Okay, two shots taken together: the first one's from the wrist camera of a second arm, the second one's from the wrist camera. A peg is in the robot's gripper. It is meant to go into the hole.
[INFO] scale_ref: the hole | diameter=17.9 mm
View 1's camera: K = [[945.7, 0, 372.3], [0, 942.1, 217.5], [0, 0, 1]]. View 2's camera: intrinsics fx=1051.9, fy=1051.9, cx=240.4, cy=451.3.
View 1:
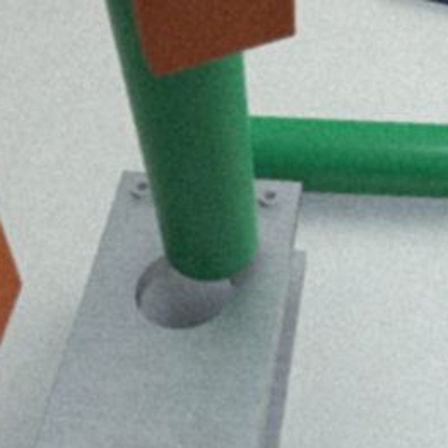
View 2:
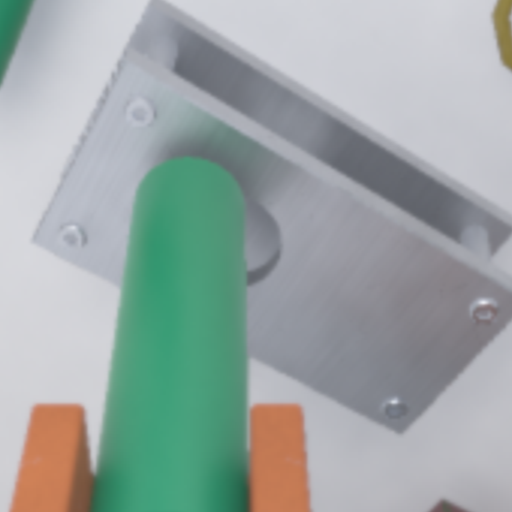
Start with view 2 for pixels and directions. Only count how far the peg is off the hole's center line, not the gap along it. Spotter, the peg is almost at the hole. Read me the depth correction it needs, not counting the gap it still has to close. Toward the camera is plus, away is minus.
-6 mm
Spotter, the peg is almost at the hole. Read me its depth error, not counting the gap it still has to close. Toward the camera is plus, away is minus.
+6 mm
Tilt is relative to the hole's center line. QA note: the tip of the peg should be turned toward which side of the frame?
Right
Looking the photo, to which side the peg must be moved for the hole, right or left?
Right
